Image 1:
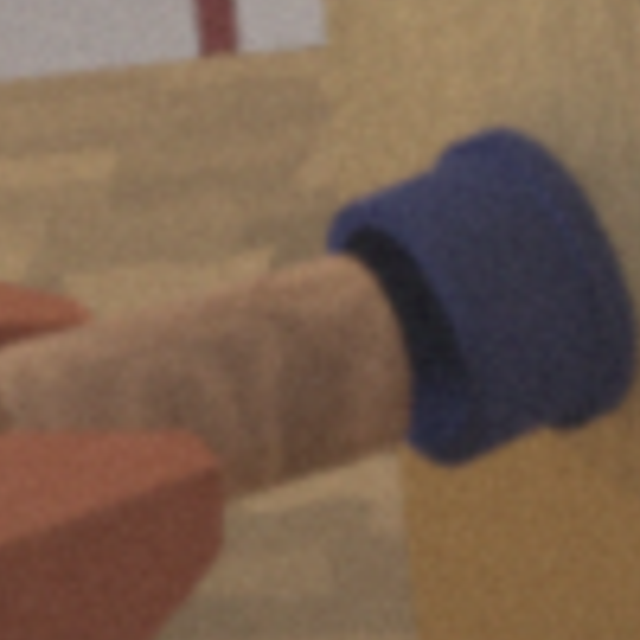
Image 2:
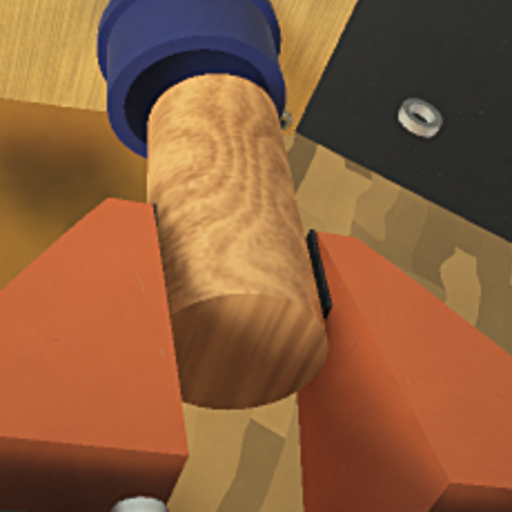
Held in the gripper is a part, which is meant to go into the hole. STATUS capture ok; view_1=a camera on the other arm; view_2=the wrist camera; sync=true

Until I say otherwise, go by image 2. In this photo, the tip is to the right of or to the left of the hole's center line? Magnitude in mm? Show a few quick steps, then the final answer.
Tip at (213, 127), hole at (197, 105)
Gap along the axis ≈ 6.9 mm
Pushed straight in, it lands at (209, 101)
Its miss has a component of 12.3 px right
Scale that way ≈ 5.26 px/mm
Offset = 12.3 / 5.26 = 2.3 mm
=> 2.3 mm right
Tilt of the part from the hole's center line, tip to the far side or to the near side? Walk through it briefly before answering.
If it were straight, the part would be seen about 46° from end-on
It's seen about 40° from end-on
Its back end leans 46 - 40 = 6° to the near side, so its tip points to the far side
=> far side
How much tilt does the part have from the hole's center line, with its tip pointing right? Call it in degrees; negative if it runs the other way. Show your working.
Tip at (213, 127)
30 mm back along its center line: (227, 256)
If it were straight, that would be at (235, 270)
The difference has a component of 6.7 px left
At about 6.64 px/mm, that's 6.7 / 6.64 = 1.0 mm
Its back end leans asin(1.0 / 30) = 2° that way, so its tip points right
=> +2
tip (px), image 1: (361, 354)
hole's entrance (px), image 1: (402, 335)
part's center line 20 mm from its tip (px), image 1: (207, 400)
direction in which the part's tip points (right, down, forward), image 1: [0.81, -0.30, 0.50]
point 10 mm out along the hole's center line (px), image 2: (202, 144)
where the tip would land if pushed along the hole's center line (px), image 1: (410, 332)
